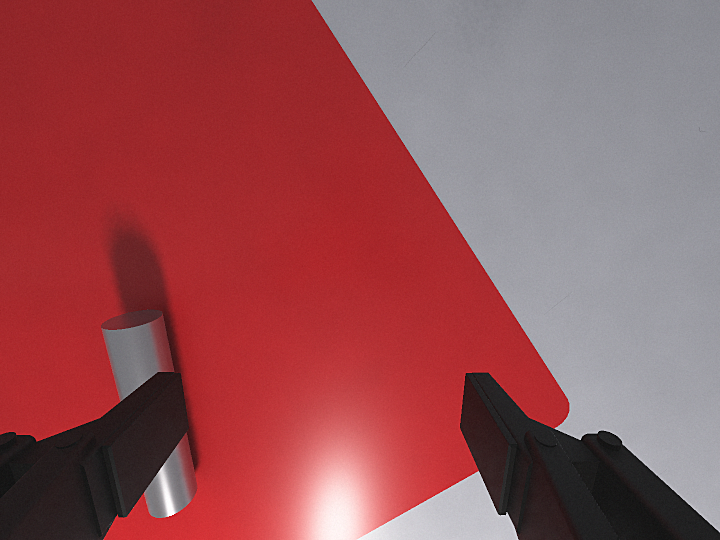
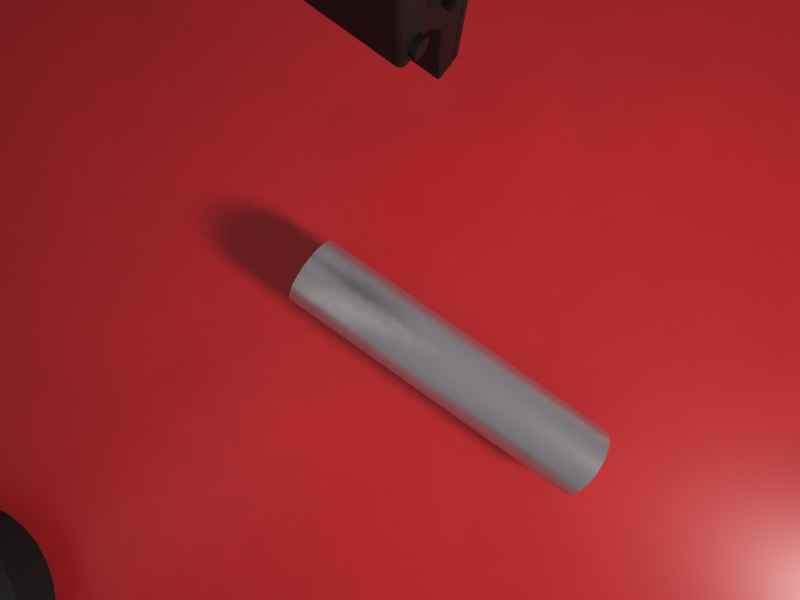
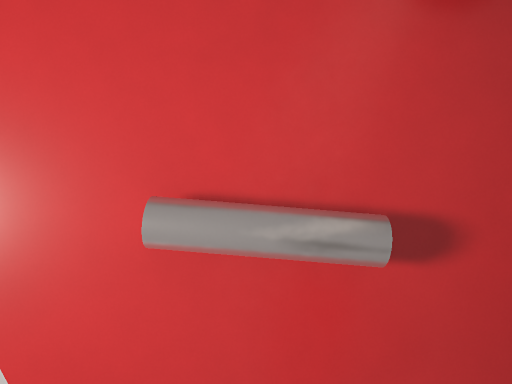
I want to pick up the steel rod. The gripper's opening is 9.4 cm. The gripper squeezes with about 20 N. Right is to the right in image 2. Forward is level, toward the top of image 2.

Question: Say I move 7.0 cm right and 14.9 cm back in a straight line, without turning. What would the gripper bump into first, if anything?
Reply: Nothing
